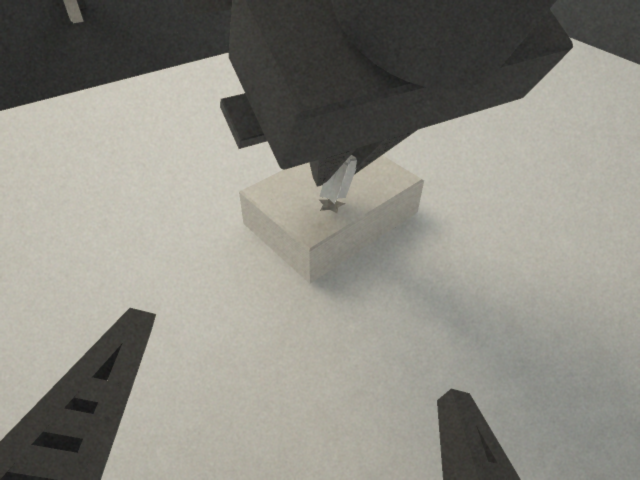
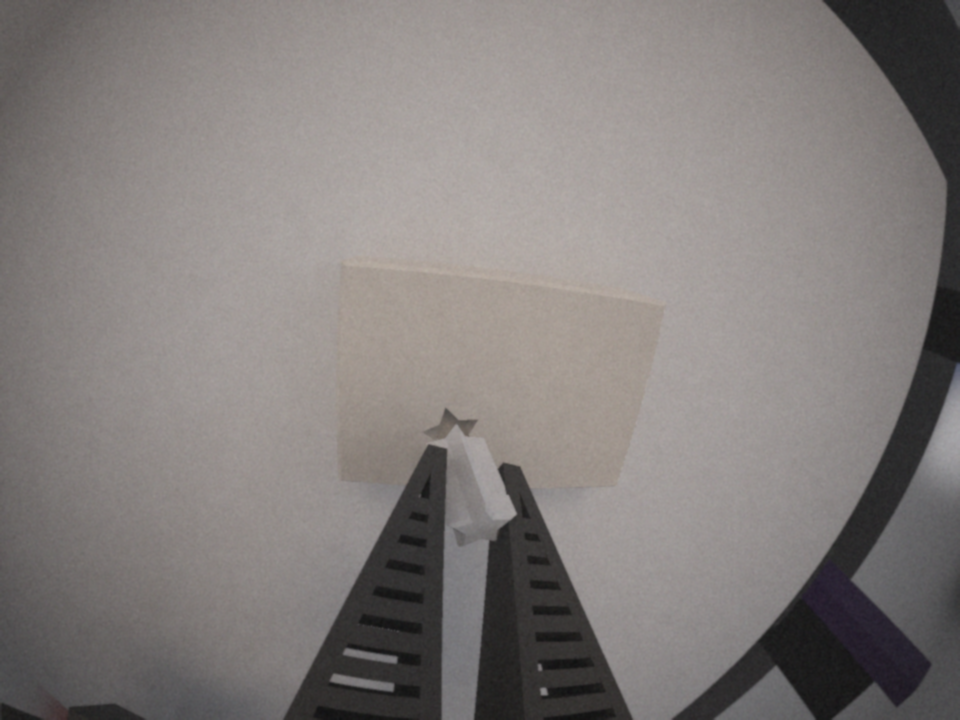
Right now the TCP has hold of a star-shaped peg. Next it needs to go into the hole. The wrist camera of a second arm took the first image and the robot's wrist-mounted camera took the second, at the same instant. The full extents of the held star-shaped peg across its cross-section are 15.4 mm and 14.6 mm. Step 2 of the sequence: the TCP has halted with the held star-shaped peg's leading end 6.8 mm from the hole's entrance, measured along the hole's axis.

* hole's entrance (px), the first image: (331, 204)
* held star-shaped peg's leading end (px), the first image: (331, 195)
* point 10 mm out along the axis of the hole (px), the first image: (331, 190)
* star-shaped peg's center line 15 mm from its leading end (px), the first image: (338, 174)
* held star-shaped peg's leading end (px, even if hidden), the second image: (454, 446)
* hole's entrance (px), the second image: (452, 433)
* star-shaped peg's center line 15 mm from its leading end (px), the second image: (467, 486)
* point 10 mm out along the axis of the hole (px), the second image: (455, 452)
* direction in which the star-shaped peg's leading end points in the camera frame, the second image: [-0.26, -0.47, 0.85]
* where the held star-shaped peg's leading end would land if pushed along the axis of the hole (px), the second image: (451, 433)
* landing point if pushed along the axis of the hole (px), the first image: (331, 204)

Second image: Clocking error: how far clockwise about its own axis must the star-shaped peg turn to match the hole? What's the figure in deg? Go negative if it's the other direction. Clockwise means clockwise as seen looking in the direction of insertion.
-13

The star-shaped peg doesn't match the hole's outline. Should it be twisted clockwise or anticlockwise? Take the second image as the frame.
anticlockwise

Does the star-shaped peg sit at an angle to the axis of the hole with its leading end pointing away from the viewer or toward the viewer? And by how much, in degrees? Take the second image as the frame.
toward, 11°

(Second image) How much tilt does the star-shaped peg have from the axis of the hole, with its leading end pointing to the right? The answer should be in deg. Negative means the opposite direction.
-5

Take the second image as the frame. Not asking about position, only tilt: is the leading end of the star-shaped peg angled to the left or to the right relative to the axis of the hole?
left
